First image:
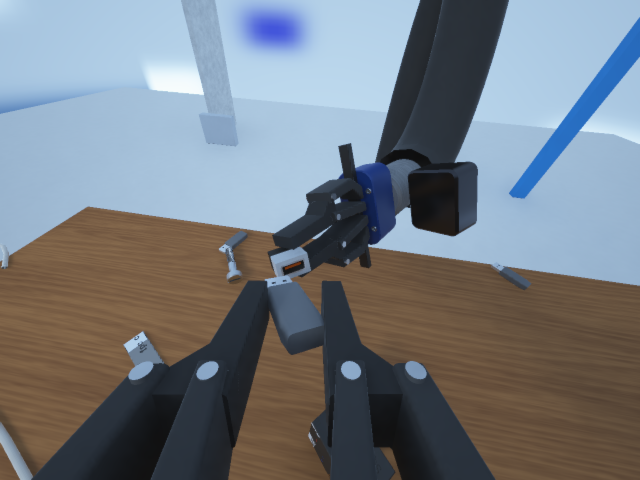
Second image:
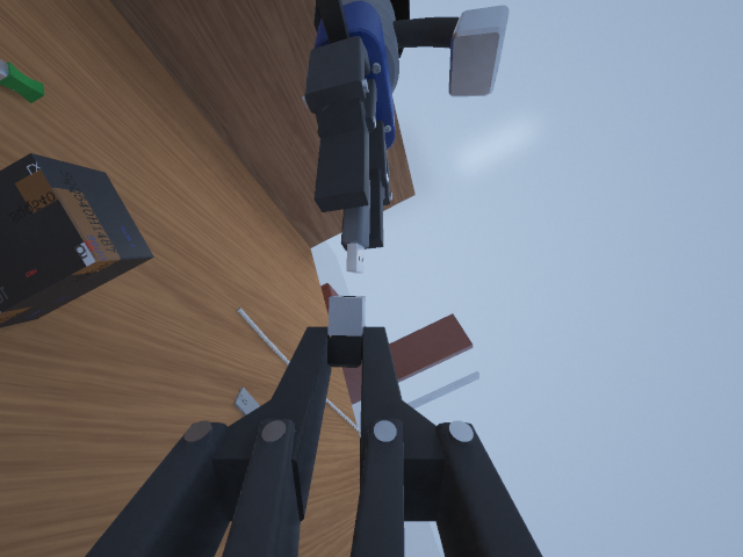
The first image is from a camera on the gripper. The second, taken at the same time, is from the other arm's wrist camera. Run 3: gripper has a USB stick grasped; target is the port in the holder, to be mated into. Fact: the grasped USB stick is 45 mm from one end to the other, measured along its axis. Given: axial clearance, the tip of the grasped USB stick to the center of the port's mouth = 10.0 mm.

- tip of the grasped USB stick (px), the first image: (276, 281)
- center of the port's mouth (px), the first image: (293, 267)
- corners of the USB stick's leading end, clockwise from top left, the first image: (264, 279), (288, 274), (288, 283), (265, 287)
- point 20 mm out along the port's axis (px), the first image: (305, 282)
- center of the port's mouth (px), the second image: (349, 296)
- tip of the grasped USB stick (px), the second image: (355, 272)
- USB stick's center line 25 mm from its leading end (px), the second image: (357, 216)
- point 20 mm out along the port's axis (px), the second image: (350, 245)
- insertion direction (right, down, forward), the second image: [-0.02, 1.00, -0.09]
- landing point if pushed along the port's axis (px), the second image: (354, 295)
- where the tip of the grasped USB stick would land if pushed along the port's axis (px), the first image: (272, 273)

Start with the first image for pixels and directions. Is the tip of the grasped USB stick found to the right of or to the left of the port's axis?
left

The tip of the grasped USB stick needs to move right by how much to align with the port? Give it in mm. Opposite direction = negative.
12

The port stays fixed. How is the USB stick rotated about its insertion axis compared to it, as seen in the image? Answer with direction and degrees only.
clockwise 11 degrees

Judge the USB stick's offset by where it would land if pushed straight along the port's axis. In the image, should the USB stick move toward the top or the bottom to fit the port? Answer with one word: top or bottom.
top

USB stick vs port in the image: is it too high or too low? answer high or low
low

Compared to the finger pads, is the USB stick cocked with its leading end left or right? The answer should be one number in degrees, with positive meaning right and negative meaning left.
-22

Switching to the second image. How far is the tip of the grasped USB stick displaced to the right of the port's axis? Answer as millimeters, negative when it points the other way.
2

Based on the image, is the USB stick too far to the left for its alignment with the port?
No

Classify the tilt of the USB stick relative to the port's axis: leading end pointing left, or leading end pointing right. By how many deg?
0 degrees
